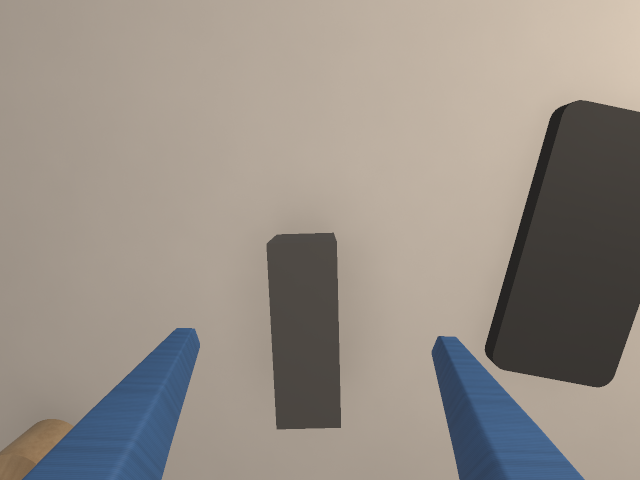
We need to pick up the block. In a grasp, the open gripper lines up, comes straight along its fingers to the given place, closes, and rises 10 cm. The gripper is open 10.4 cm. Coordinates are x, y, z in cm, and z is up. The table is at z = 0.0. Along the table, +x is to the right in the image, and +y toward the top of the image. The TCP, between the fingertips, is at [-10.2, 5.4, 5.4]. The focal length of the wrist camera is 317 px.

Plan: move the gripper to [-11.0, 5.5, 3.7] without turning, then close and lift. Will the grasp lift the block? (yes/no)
yes

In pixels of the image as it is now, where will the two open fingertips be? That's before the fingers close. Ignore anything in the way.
[194, 319] and [405, 326]

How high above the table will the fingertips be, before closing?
3.7 cm

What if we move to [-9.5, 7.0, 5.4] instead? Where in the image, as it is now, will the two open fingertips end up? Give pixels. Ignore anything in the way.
[210, 301] and [451, 308]

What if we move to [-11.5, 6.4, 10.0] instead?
[87, 373] and [445, 384]

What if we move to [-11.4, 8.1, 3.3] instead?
[186, 265] and [396, 272]
